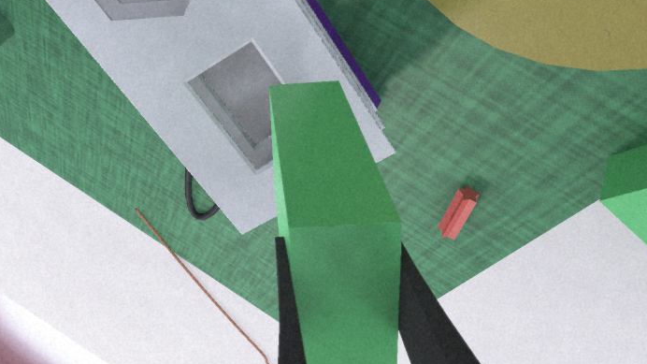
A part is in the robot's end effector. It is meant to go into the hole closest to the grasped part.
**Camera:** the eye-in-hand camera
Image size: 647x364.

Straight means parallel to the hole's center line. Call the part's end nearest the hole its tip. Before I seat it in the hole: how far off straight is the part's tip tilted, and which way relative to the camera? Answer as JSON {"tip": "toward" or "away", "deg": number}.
{"tip": "away", "deg": 5}
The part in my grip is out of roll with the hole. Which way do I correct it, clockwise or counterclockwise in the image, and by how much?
Counterclockwise, by 30°.
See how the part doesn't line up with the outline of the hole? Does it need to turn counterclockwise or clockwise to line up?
counterclockwise
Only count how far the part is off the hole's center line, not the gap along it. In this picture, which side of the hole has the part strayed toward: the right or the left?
It has strayed toward the right.
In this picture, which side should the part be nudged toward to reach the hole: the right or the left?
It should be nudged toward the left.
